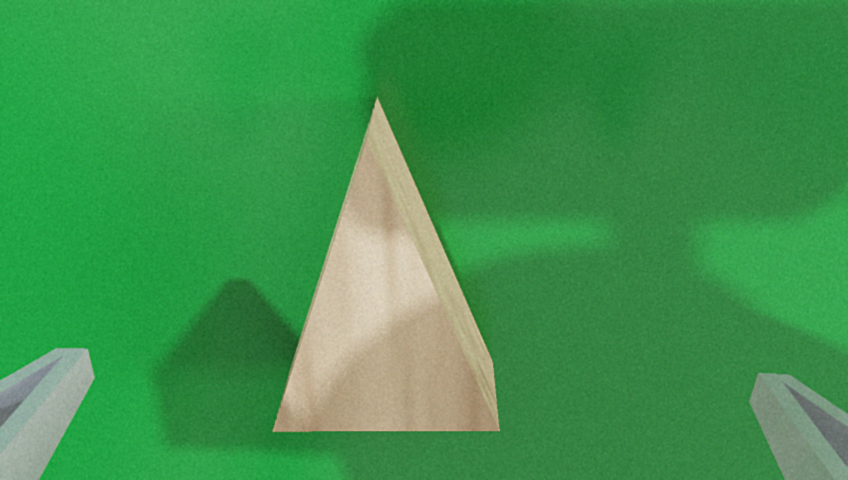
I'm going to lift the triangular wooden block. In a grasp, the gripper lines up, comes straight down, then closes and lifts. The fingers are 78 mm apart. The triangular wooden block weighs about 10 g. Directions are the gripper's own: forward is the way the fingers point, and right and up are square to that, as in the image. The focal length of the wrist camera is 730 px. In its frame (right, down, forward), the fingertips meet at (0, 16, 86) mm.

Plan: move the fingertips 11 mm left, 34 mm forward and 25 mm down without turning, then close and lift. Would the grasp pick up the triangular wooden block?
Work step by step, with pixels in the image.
Open fingertips: (136, 353) and (580, 369)
Their height above the table: 7 mm
Way in: clear.
The fingers overlap it by 11 mm from their tips.
Width at the pads: 35 mm
Once gripped, the pads press on it about 20° from head-on.
Weight: about 10 g
Center of mass: (384, 314), 12 mm horizontally from the middle of where it's gripped
The pads can hold that.
Answer: Yes

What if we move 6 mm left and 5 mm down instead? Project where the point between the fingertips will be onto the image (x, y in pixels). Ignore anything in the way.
(375, 406)

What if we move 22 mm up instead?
(427, 208)

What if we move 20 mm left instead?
(248, 369)

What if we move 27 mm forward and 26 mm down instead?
(421, 396)

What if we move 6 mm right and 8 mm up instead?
(473, 319)
